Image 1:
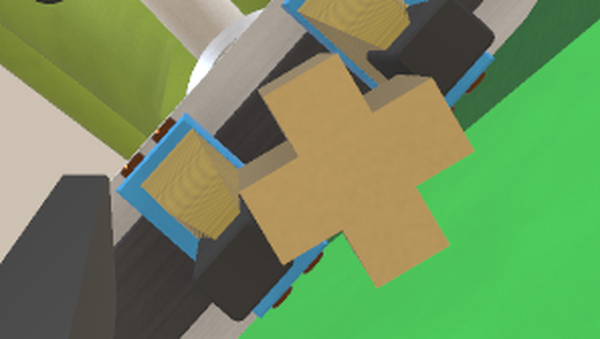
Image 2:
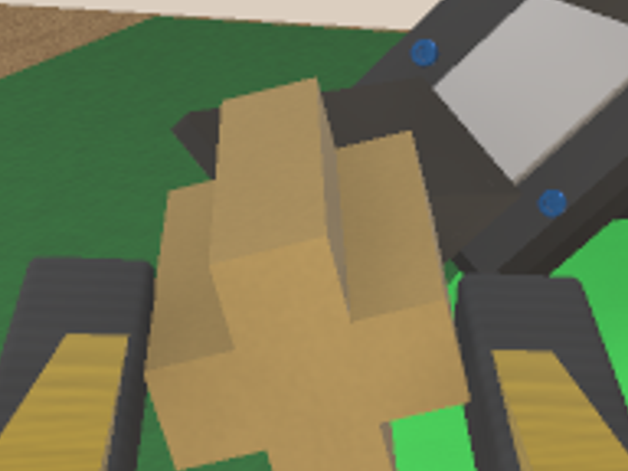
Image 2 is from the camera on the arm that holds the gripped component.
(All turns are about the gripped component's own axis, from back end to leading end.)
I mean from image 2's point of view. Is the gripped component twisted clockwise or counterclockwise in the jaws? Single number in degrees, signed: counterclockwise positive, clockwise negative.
17
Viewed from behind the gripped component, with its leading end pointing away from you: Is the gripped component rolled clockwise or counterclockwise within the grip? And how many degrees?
Counterclockwise, 17°
